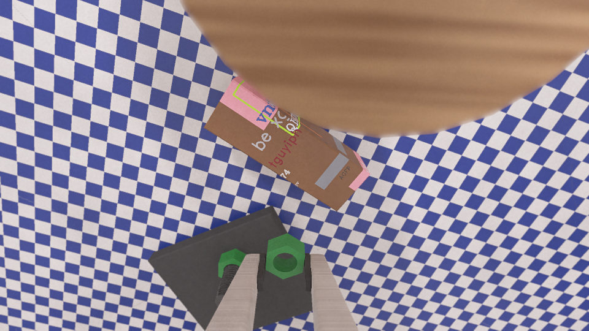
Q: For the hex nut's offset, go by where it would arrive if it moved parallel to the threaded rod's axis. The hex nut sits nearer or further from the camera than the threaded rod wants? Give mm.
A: Nearer, 37.4 mm.

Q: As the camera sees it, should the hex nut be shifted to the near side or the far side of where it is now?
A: the far side

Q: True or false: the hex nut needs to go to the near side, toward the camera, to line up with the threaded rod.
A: False

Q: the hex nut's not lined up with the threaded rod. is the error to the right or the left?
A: to the right
